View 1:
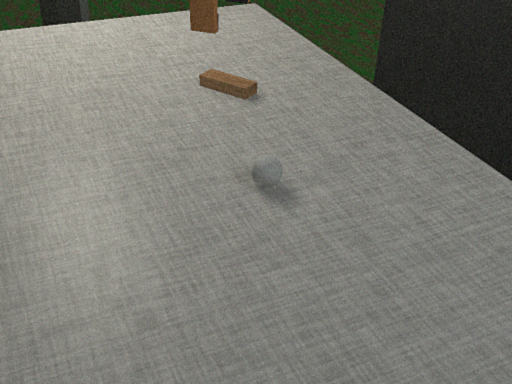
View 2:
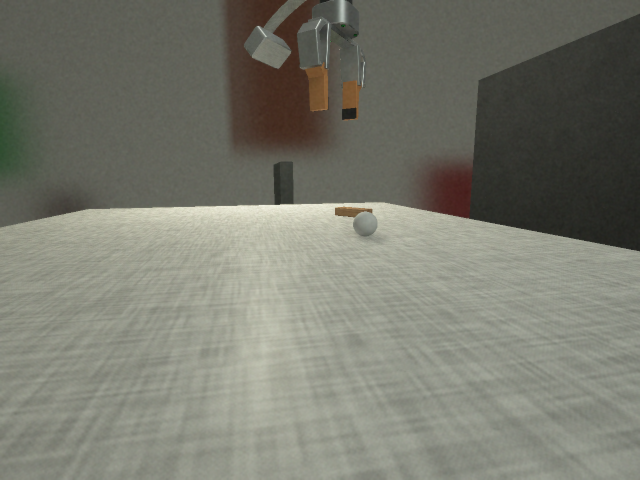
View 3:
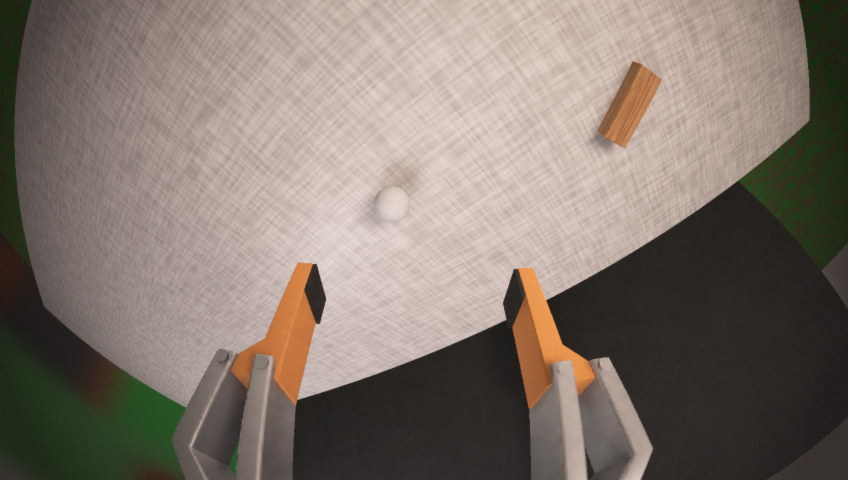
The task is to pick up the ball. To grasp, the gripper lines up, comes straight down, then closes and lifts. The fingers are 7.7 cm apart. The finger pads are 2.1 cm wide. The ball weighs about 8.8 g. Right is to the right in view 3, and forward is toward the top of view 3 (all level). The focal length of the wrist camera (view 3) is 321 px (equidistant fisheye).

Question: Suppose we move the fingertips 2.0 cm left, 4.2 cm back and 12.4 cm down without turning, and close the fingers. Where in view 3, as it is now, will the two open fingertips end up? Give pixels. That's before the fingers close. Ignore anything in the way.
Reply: (345, 202) and (442, 204)

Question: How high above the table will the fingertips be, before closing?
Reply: 2.8 cm

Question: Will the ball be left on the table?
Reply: Yes.

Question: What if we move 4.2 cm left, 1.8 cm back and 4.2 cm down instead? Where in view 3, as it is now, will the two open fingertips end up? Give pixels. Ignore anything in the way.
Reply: (276, 247) and (410, 251)

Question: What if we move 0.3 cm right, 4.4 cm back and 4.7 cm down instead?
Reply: (358, 274) and (485, 277)

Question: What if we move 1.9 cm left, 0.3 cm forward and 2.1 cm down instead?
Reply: (293, 242) and (458, 247)

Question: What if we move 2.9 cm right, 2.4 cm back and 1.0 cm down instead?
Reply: (396, 301) and (550, 301)
